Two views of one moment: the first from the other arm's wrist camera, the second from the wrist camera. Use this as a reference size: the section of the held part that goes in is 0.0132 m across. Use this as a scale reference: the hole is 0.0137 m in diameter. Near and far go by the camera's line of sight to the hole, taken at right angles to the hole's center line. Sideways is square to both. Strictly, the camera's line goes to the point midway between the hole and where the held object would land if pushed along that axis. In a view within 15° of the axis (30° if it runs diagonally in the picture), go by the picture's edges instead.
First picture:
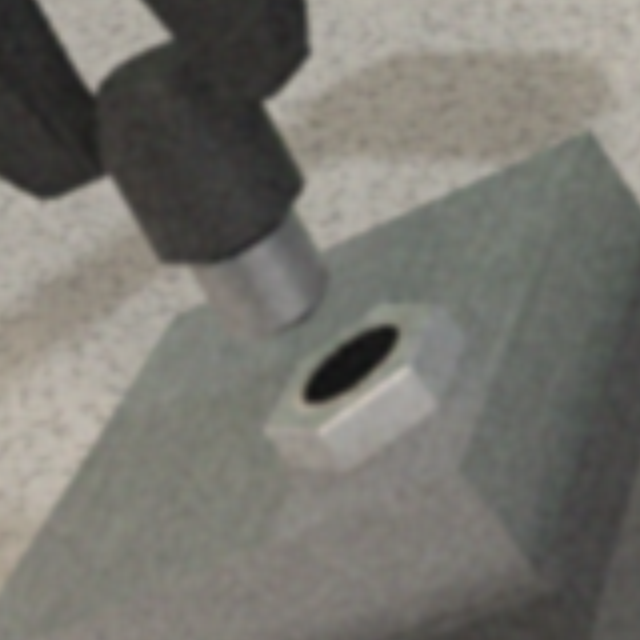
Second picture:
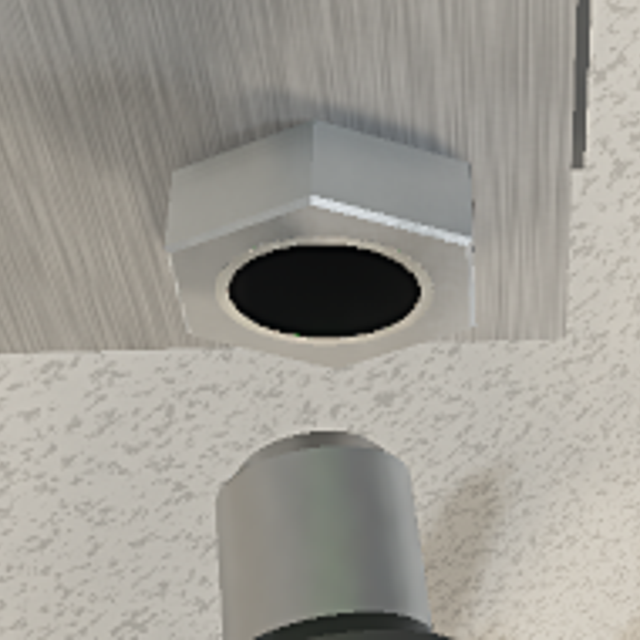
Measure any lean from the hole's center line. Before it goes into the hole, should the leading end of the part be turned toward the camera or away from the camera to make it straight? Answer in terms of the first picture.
toward

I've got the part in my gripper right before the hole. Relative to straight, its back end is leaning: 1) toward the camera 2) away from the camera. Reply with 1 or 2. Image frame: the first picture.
1

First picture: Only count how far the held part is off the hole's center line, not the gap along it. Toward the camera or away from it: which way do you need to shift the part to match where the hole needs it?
Away

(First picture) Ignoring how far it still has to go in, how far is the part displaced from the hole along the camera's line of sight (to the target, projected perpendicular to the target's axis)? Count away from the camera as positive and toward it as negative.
-1.8 mm
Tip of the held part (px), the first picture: (286, 314)
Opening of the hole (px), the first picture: (351, 364)
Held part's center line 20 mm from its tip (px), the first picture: (206, 172)
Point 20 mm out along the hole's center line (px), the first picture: (253, 236)
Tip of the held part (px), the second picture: (310, 463)
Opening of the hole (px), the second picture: (324, 292)
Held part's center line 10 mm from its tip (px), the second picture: (326, 621)
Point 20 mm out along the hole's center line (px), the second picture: (313, 595)
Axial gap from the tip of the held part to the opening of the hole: 10.7 mm
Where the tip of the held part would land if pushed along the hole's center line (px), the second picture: (316, 312)
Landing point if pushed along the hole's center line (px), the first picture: (338, 382)

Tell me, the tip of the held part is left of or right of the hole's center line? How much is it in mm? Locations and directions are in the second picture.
0.5 mm left
